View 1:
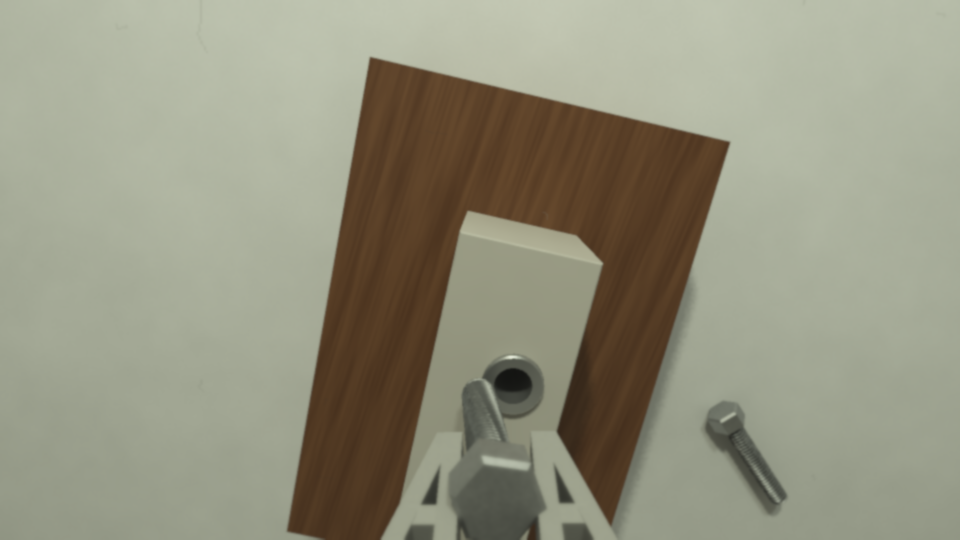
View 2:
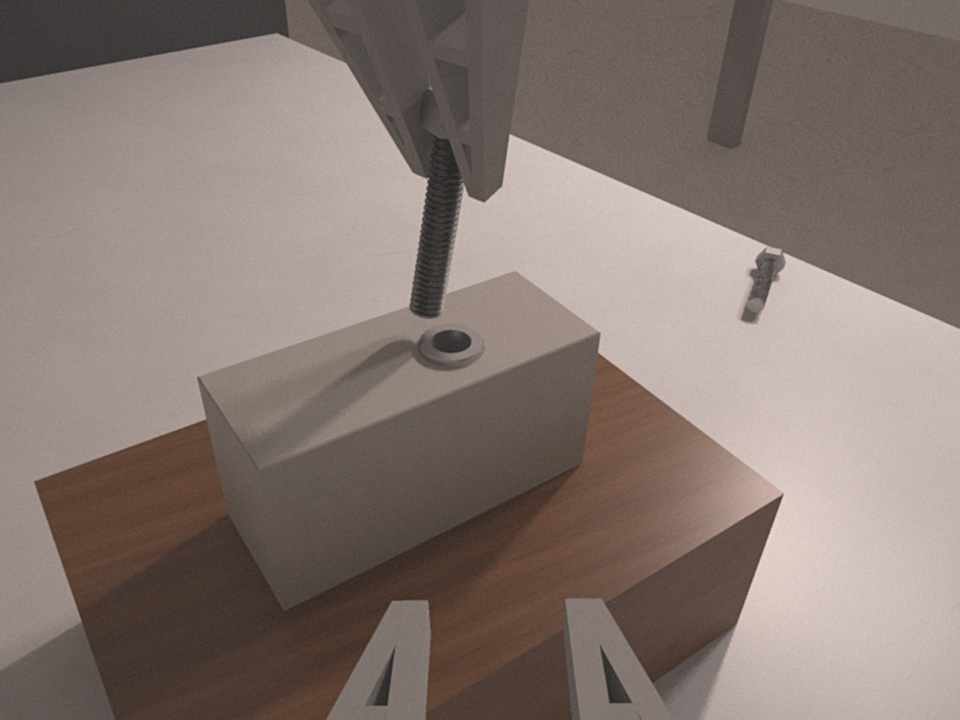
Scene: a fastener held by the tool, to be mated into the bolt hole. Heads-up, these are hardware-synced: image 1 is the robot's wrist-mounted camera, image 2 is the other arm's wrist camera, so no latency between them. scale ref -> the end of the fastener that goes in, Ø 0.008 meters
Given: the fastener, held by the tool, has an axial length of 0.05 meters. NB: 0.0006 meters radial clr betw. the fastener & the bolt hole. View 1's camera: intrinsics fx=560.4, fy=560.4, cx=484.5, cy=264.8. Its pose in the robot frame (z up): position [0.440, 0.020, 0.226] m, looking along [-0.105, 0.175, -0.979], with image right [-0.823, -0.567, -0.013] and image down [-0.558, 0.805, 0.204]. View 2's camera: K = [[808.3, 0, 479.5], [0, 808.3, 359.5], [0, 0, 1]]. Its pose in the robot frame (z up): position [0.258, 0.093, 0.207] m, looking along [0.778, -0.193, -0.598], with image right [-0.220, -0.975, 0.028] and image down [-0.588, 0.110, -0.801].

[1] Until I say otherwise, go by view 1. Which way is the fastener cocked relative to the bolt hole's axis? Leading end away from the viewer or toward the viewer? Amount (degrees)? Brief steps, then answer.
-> If it were straight, the fastener would be seen about 25° from end-on
It's seen about 18° from end-on
Its back end leans 25 - 18 = 7° toward the viewer, so its leading end points away from the viewer
Answer: 7° away

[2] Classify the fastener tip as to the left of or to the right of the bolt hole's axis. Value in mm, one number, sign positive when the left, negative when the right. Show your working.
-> Leading end at [478, 394], bolt hole at [513, 386]
Gap along the axis ≈ 4.6 mm
Pushed straight in, it lands at [478, 386]
Its miss has a component of 34.1 px to the left
Scale that way ≈ 4.19 px/mm
Offset = 34.1 / 4.19 = 8.1 mm
Answer: 8.1

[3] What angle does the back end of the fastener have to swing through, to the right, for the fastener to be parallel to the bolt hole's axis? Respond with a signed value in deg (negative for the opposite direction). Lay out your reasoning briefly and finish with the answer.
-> Leading end at [478, 394]
30 mm back along its center line: [488, 447]
If it were straight, that would be at [474, 466]
The difference has a component of 14.2 px to the right
At about 5.62 px/mm, that's 14.2 / 5.62 = 2.5 mm
Its back end leans asin(2.5 / 30) = 5° that way, so its leading end points to the left
Answer: -5

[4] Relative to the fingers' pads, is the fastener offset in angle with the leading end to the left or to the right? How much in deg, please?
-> 5° left

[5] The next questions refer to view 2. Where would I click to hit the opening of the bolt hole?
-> [451, 341]

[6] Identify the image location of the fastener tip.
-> [425, 310]

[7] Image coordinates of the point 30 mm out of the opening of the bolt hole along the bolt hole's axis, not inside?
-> [452, 221]

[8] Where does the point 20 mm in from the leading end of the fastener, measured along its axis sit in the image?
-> [438, 231]

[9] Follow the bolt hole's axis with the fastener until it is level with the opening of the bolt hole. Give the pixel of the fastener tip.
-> [426, 326]
